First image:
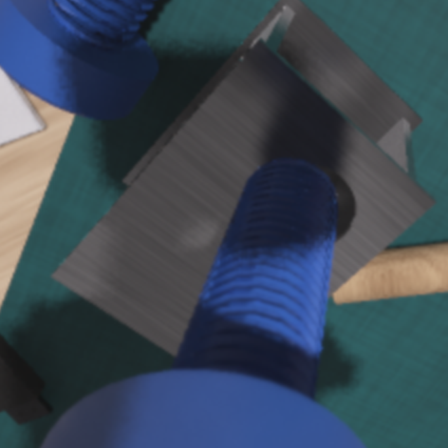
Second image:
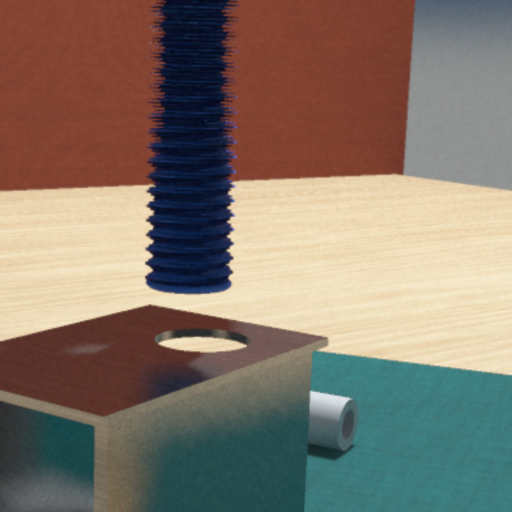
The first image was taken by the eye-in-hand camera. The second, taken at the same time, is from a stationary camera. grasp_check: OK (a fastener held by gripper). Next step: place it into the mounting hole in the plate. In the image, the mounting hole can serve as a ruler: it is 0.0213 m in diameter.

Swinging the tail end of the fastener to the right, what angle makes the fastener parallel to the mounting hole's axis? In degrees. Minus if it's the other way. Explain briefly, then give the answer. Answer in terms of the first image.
Tip at (291, 200)
50 mm back along its center line: (253, 347)
If it were straight, that would be at (256, 347)
The difference has a component of 2.6 px to the left
At about 6.91 px/mm, that's 2.6 / 6.91 = 0.4 mm
Its tail end leans asin(0.4 / 50) = 0° that way
=> 0

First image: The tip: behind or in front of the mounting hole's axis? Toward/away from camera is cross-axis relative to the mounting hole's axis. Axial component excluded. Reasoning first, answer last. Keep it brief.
The first image: tip at (291, 200), mounting hole at (309, 207)
The second image: tip at (188, 286), mounting hole at (202, 339)
Let g be the gap along the axis, d the offset away from the first image's camera, and s the offset to the right in the first image
s ≈ -4.0 mm
In the first image it looks -0.8 mm out along the axis: 0.45 g + 0.89 d + 0.02 s = -0.8
In the second image it looks 11.9 mm out along the axis: 0.97 g - 0.24 d - 0.02 s = 11.9
Solving: g = 10.7 mm, d = -6.2 mm
=> In front

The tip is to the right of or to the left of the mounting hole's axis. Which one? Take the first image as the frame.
Left
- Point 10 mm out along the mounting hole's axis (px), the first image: (305, 228)
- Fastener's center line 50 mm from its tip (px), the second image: (193, 56)
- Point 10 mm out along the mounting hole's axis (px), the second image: (204, 295)
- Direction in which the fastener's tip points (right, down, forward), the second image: [-0.03, 0.98, 0.22]
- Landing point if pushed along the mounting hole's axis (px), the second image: (187, 332)
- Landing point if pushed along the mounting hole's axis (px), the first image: (296, 179)
